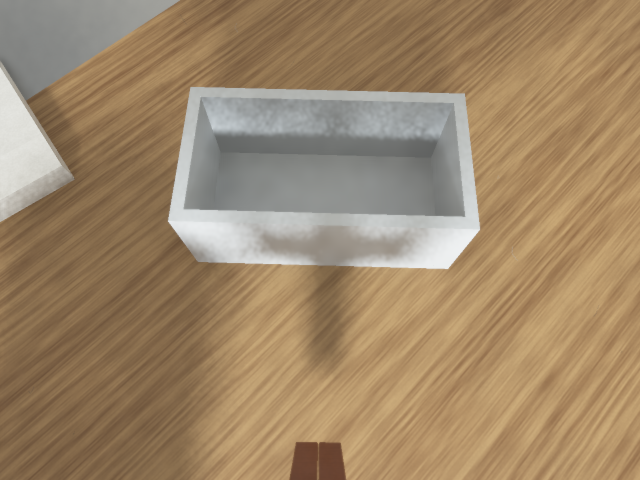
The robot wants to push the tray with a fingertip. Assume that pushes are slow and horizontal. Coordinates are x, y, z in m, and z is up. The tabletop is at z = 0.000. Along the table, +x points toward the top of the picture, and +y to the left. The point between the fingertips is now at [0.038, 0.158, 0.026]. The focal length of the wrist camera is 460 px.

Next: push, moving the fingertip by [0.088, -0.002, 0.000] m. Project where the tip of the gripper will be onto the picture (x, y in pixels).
[324, 179]

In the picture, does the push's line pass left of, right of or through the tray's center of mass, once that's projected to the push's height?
Through it

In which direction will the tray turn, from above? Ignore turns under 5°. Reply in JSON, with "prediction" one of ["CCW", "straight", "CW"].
{"prediction": "straight"}
